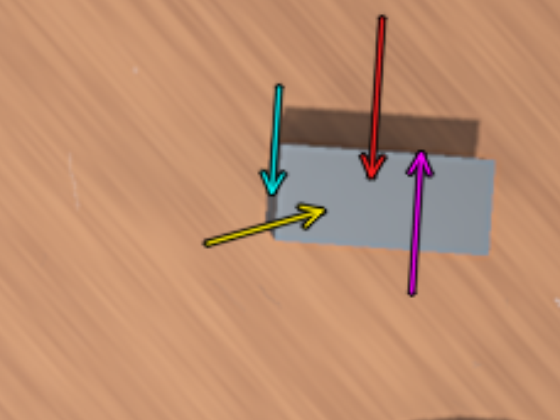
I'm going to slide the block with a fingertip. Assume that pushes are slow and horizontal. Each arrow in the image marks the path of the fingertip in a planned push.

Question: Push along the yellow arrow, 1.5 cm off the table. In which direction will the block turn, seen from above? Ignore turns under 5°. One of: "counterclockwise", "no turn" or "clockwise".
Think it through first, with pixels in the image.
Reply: The push goes from (207, 243) to (321, 211).
In the image, it goes mostly right.
The center of mass is at (371, 195).
The push's line passes through the center of mass.
Pushing right, through the center of mass, slides it with almost no turn.
Answer: no turn
